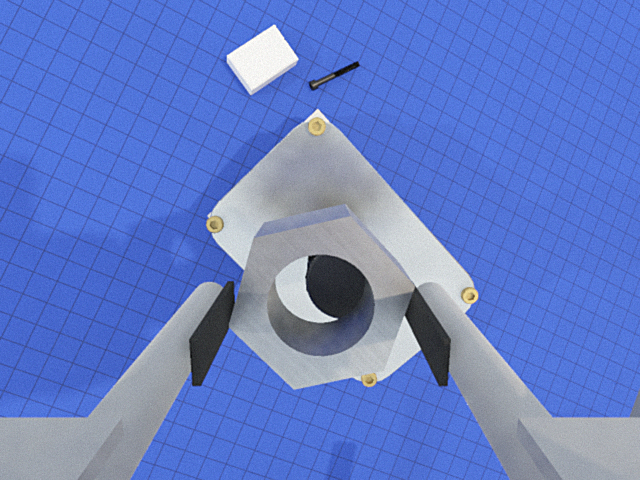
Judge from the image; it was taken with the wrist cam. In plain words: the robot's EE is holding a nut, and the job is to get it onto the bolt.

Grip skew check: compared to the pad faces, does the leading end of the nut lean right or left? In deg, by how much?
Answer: 0 deg

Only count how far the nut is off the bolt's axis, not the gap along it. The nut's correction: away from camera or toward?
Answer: Away from the camera.

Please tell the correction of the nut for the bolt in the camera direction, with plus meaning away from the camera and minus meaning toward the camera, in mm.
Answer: +3.8 mm
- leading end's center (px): (320, 280)
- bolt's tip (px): (345, 283)
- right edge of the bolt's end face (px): (382, 279)
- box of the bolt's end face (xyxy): [308, 247, 382, 318]
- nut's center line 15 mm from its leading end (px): (320, 298)
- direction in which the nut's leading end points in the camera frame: [0.00, -0.21, 0.98]
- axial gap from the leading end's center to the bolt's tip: 6.5 mm
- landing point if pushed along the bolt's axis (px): (320, 273)
